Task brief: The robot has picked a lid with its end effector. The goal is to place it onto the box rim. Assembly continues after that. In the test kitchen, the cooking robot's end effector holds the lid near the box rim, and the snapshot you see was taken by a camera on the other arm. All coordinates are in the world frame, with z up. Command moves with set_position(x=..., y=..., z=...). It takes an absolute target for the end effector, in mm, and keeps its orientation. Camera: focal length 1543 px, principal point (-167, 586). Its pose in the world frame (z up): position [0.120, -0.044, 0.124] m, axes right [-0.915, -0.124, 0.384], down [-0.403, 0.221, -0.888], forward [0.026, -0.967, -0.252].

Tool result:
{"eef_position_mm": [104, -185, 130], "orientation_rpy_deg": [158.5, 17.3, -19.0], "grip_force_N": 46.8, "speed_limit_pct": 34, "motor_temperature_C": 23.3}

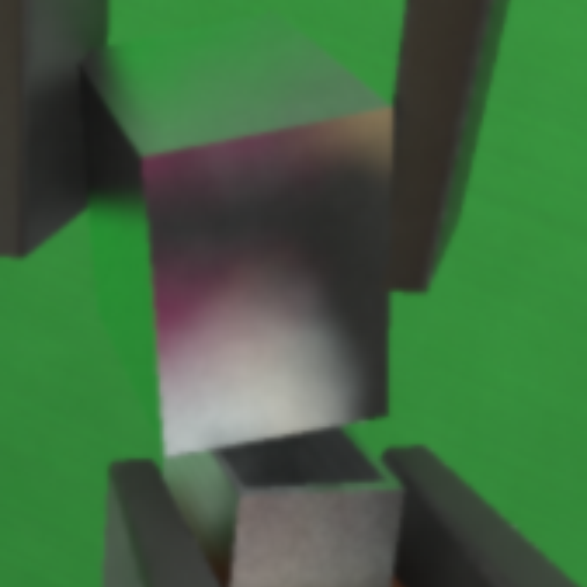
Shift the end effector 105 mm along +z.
set_position(x=104, y=-185, z=235)
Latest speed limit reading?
34%
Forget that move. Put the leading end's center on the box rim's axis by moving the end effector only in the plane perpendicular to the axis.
set_position(x=100, y=-178, z=130)
